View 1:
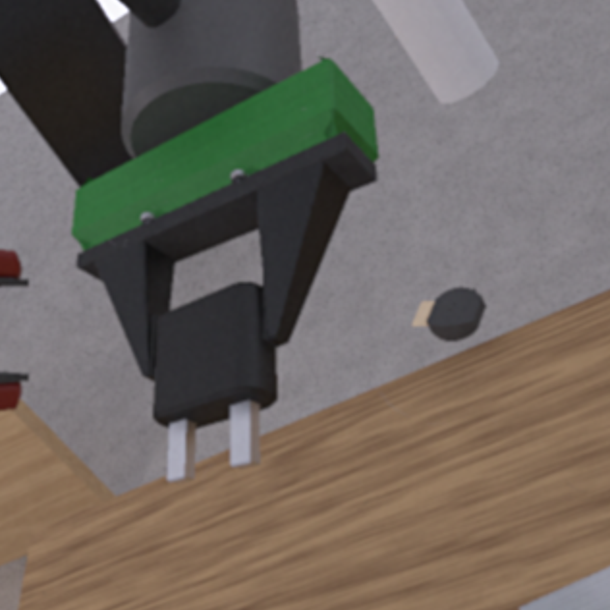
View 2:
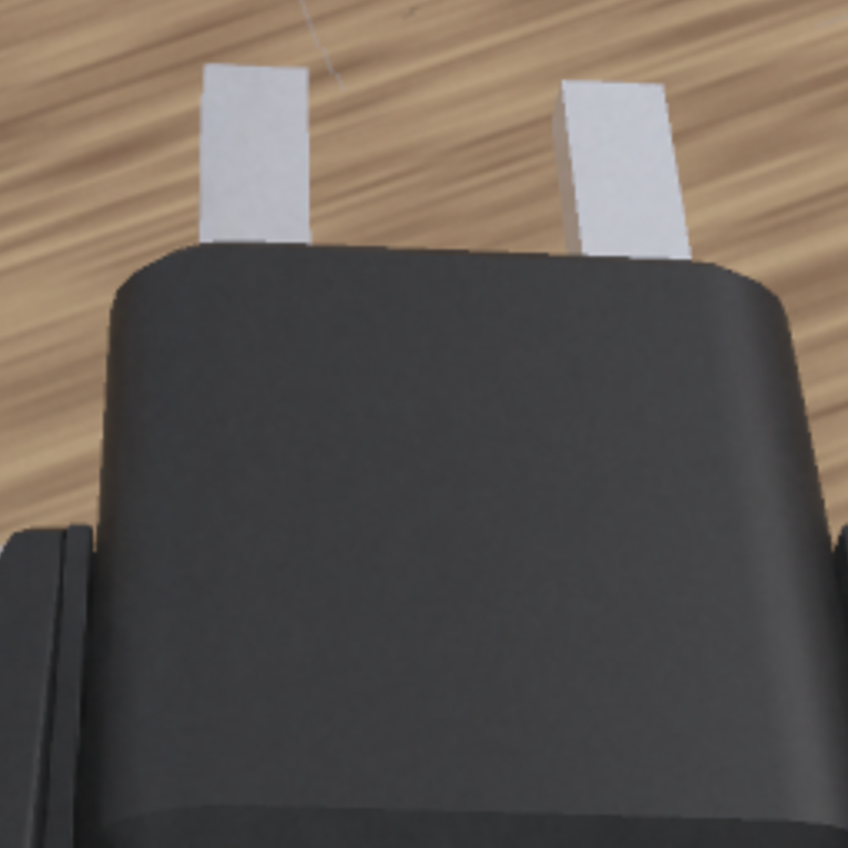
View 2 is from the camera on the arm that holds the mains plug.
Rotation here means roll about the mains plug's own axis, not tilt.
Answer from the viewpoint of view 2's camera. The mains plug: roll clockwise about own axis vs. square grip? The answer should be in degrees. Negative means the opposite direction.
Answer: 4
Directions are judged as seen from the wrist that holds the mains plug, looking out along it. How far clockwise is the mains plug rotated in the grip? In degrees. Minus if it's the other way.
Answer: 4
